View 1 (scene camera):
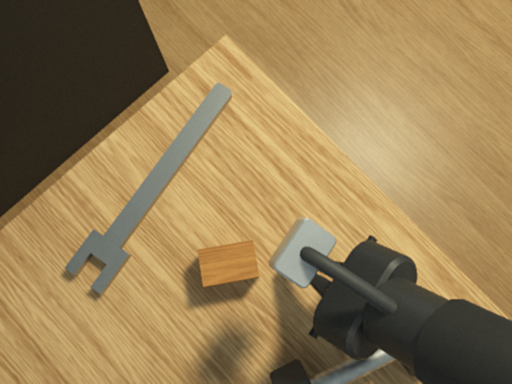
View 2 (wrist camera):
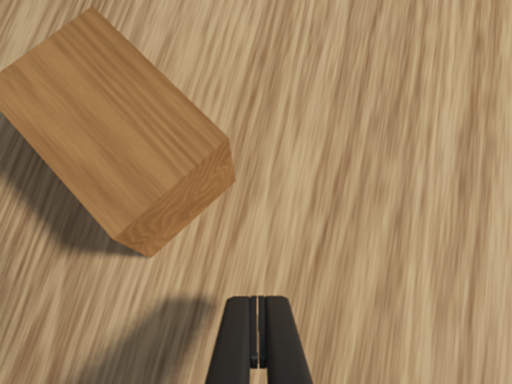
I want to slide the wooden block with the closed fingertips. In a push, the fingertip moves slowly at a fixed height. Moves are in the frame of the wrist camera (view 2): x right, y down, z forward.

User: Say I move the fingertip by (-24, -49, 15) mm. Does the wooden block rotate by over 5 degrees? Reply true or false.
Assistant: true
